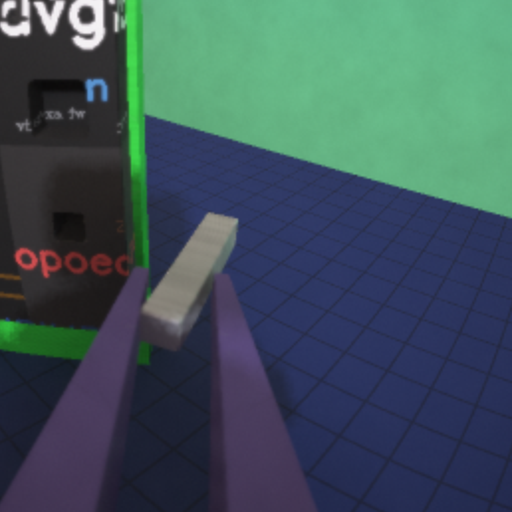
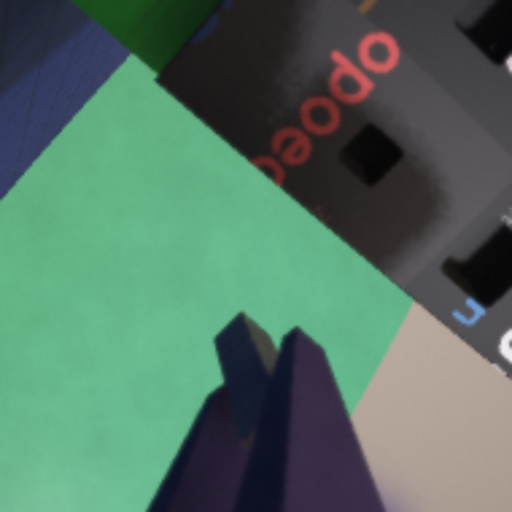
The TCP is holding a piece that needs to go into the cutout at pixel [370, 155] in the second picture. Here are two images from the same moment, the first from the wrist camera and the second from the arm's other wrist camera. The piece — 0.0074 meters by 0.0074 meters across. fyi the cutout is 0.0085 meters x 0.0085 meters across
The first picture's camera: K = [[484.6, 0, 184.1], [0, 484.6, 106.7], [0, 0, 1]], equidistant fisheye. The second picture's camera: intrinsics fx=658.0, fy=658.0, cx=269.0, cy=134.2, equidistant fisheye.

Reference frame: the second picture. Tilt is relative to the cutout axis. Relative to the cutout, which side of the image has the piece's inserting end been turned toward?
Left

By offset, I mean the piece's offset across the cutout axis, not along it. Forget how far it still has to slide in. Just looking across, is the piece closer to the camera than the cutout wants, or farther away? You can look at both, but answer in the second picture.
farther away

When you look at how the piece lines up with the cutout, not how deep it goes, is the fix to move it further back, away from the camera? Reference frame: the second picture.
No

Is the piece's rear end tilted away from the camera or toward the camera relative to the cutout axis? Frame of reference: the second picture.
toward

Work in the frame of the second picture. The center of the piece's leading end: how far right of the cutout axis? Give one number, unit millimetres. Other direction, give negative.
-23.0

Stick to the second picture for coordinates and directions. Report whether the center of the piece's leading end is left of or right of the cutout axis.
left
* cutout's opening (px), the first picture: [69, 227]
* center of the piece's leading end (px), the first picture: [221, 228]
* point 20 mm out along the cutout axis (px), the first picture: [47, 271]
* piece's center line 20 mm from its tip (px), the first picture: [193, 275]
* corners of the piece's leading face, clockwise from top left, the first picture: [207, 211], [238, 218], [235, 245], [204, 238]
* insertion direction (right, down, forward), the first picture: [0.04, -0.27, 0.96]
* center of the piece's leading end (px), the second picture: [241, 337]
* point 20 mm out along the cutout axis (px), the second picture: [386, 198]
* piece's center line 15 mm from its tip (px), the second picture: [253, 369]
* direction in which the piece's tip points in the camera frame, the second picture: [-0.16, -0.04, 0.99]
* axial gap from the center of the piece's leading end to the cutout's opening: 6.5 mm
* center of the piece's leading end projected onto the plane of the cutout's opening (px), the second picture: [244, 318]
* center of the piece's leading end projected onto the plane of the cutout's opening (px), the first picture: [220, 215]
